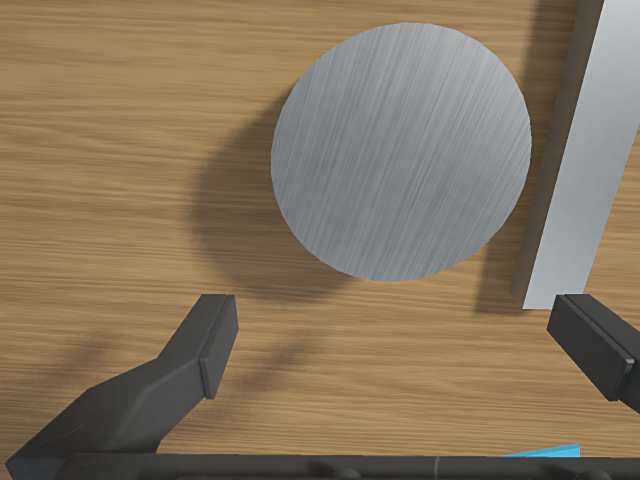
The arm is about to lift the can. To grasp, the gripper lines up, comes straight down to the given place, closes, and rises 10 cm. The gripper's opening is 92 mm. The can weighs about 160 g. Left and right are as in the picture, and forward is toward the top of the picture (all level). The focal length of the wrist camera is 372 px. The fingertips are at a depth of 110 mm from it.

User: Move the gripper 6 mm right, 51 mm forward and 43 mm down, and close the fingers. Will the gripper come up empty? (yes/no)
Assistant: no

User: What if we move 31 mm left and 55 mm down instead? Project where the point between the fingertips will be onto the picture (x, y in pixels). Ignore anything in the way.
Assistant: (300, 237)
